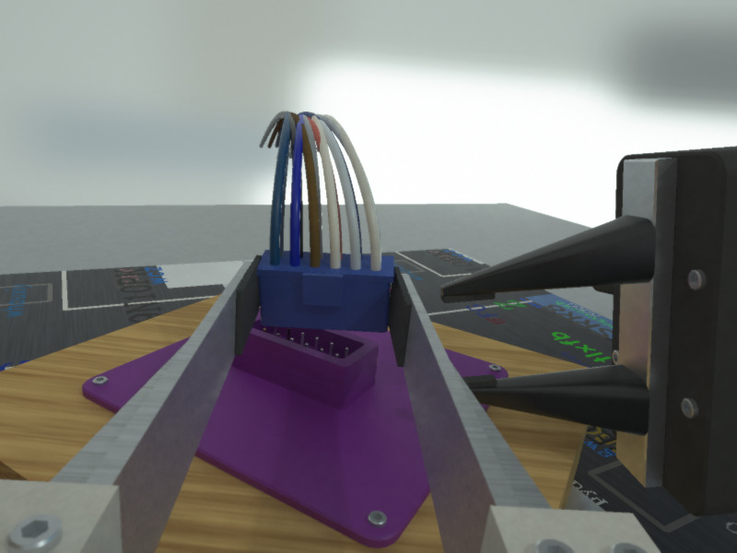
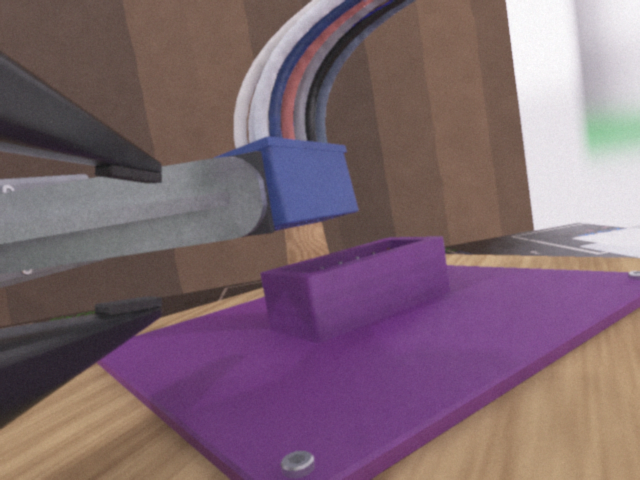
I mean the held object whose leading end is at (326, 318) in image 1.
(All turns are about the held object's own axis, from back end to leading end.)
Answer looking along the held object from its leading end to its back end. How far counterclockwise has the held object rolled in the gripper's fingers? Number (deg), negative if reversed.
5

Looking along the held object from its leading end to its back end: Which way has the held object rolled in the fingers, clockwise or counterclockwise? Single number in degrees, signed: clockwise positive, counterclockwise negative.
-5

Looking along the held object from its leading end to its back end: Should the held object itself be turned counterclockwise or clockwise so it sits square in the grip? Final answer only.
Clockwise

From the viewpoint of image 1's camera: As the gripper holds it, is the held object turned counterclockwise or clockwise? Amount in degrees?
Clockwise, 5°
